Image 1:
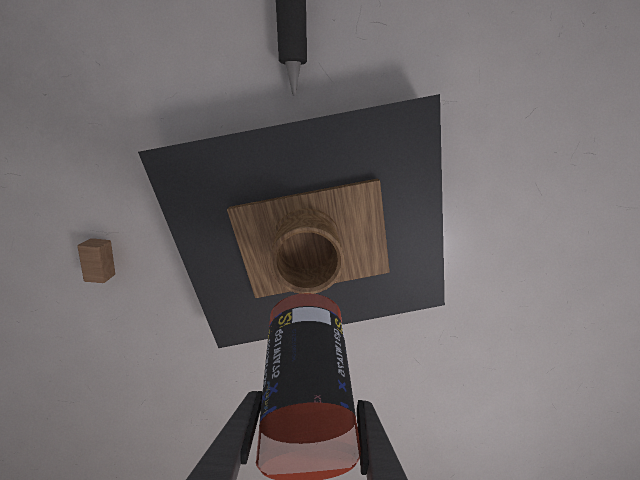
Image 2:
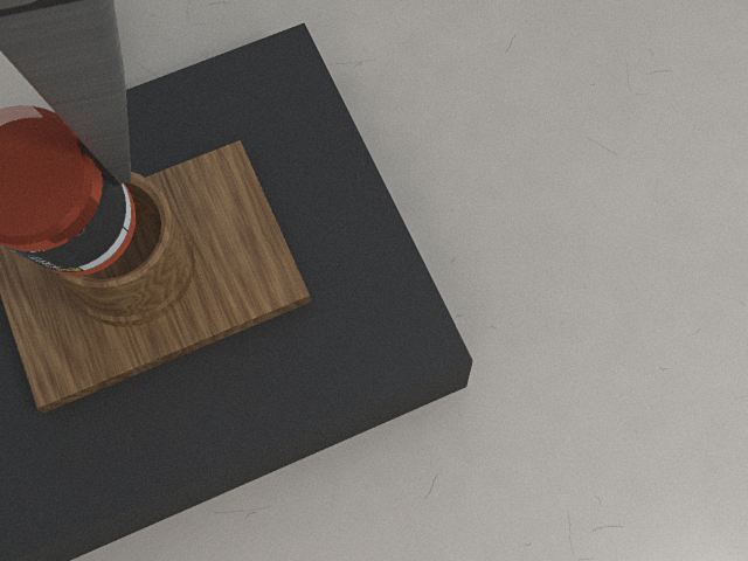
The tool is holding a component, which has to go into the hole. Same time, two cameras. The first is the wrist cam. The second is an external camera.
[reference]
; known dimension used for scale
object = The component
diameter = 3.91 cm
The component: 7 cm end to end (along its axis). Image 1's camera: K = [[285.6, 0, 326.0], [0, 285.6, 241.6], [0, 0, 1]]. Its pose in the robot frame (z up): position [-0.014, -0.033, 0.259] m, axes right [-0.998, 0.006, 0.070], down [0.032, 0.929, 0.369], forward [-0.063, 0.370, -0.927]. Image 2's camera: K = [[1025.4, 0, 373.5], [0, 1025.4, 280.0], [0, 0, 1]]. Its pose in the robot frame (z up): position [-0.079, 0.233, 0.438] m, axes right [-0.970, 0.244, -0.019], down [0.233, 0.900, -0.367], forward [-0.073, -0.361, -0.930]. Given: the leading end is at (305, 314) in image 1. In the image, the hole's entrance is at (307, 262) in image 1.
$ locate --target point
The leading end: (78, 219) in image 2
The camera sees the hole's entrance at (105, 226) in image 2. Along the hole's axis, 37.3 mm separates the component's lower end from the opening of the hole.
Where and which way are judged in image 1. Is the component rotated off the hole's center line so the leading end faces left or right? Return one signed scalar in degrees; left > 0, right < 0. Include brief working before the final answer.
Leading end at (305, 314)
50 mm back along its center line: (308, 409)
If it were straight, that would be at (306, 390)
The difference has a component of 1.7 px right
At about 2.44 px/mm, that's 1.7 / 2.44 = 0.7 mm
Its rear end leans asin(0.7 / 50) = 1° that way, so its leading end points left
=> 1
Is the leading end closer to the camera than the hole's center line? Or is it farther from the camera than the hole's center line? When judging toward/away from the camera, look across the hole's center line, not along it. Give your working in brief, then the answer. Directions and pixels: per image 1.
Image 1: leading end at (305, 314), hole at (307, 262)
Image 2: leading end at (78, 219), hole at (105, 226)
Let g be the gap along the axis, d the offset away from image 1's camera, and s the offset to the right in image 1
s ≈ -1.3 mm
In image 1 it looks 29.2 mm out along the axis: 0.43 g + 0.9 d + 0.01 s = 29.2
In image 2 it looks 6.7 mm out along the axis: 0.48 g - 0.82 d - 0.31 s = 6.7
Solving: g = 37.8 mm, d = 14.4 mm
=> Farther
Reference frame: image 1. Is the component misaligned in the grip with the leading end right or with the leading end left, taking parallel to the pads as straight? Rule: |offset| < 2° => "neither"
Left
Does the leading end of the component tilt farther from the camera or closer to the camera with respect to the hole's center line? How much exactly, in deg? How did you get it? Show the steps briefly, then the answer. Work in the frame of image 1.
If it were straight, the component would be seen about 36° from end-on
It's seen about 51° from end-on
Its rear end leans 51 - 36 = 15° farther from the camera, so its leading end points closer to the camera
=> 15° closer
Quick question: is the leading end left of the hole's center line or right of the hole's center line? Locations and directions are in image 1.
Left
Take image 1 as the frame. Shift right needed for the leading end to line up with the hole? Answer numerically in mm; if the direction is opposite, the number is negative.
1.3
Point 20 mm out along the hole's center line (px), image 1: (307, 277)
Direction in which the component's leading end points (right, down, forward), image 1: [-0.08, -0.60, 0.80]
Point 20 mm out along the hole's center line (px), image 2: (91, 203)
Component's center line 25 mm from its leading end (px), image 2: (60, 205)
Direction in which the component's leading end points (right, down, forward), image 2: [-0.05, 0.12, 0.99]
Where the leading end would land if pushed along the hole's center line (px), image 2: (107, 261)
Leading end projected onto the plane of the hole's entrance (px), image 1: (305, 281)
